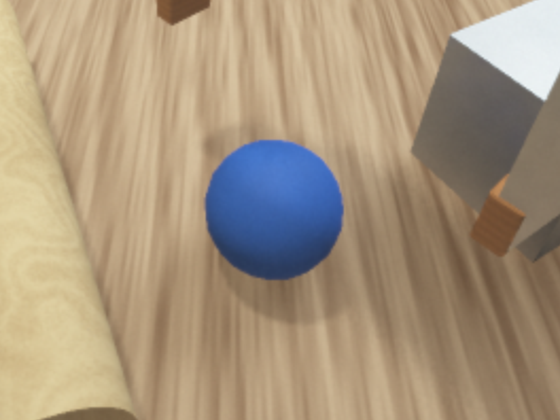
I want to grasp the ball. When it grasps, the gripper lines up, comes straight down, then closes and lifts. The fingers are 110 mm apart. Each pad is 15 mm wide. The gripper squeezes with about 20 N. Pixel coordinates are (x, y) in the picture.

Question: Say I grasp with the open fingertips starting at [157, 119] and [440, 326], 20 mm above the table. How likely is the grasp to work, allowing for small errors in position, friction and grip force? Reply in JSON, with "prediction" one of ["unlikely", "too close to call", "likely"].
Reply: {"prediction": "likely"}
